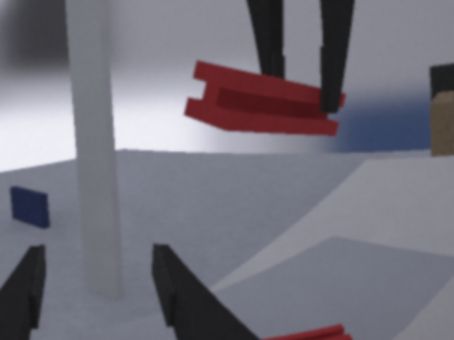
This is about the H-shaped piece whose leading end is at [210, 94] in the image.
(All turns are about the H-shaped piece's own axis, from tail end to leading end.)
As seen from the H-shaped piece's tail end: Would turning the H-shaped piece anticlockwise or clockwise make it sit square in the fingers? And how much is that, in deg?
clockwise, 15°

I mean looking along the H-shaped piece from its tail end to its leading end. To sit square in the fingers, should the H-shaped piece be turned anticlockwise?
no

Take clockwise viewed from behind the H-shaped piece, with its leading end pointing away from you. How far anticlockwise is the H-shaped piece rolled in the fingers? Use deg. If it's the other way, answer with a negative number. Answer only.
15

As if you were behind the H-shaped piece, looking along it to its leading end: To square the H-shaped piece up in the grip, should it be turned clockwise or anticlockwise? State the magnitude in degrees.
clockwise, 15°
